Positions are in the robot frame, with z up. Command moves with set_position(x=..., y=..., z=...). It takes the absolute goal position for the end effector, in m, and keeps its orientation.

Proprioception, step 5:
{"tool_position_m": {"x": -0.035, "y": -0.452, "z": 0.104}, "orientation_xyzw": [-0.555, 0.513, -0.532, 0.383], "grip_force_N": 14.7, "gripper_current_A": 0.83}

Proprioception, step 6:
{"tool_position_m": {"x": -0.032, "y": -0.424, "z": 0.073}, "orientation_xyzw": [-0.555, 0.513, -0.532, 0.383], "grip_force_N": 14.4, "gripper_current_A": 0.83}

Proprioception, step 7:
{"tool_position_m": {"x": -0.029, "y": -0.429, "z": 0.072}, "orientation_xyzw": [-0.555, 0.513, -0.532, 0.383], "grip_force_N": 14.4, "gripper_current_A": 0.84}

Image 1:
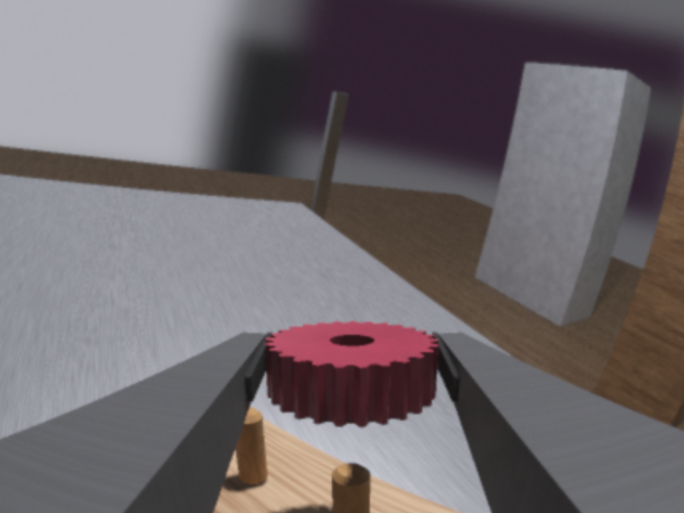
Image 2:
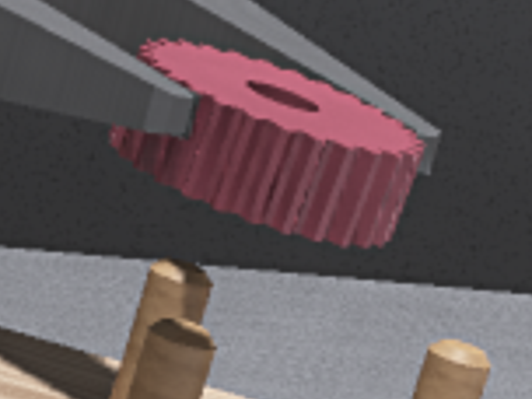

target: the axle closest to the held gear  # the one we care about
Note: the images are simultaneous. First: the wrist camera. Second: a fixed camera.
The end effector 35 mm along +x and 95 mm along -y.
set_position(x=0.006, y=-0.524, z=0.072)
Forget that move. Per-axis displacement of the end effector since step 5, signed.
{"x": 0.006, "y": 0.023, "z": -0.032}
